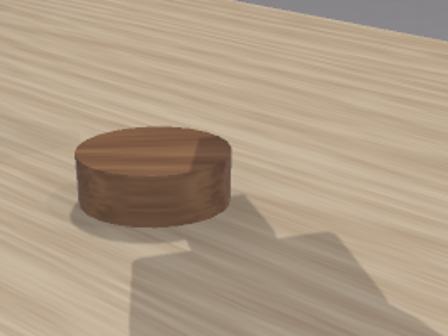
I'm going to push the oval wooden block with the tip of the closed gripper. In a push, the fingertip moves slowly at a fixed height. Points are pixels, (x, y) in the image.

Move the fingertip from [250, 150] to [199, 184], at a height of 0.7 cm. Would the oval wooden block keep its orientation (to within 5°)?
No

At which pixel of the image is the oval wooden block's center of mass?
[153, 175]

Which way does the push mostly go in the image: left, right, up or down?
left
